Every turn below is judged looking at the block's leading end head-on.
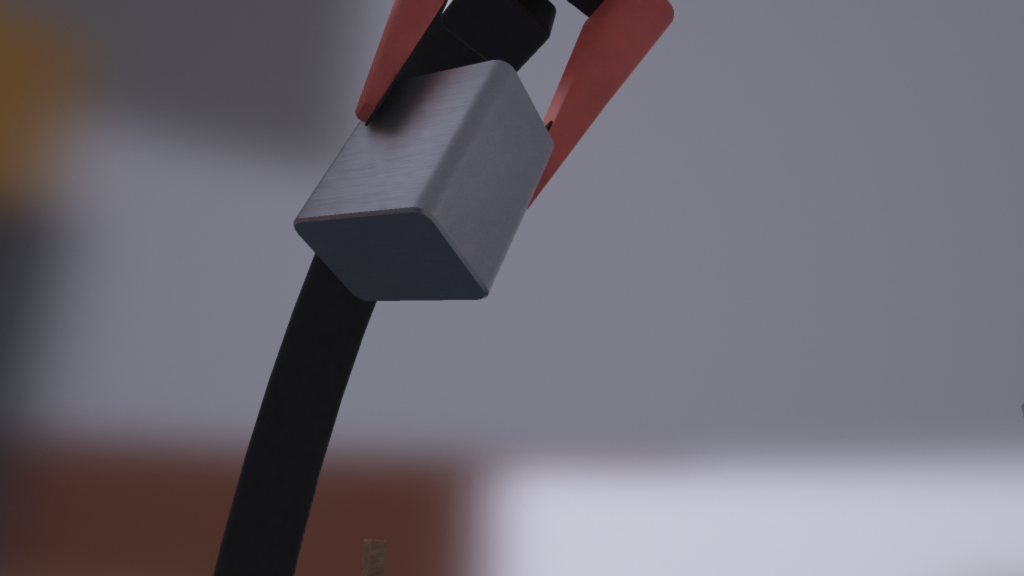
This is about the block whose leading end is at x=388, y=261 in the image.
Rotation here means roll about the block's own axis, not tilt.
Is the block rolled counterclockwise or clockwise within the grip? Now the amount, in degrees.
clockwise, 31 degrees
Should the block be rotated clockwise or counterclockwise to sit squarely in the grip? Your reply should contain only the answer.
counterclockwise
